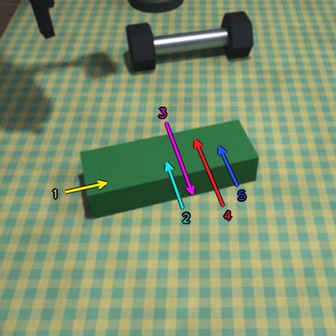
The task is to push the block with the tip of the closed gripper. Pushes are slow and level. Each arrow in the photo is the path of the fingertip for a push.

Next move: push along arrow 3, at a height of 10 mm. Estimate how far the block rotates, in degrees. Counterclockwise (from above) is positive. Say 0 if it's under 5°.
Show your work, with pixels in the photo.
The push goes from (166, 123) to (192, 193).
In the photo, it goes mostly down.
The center of mass is at (170, 166). Projected to the push's height, it's at (170, 171).
The push's line passes right of the center of mass.
Pushing down, right of the center of mass, turns it clockwise.
Answer: -42
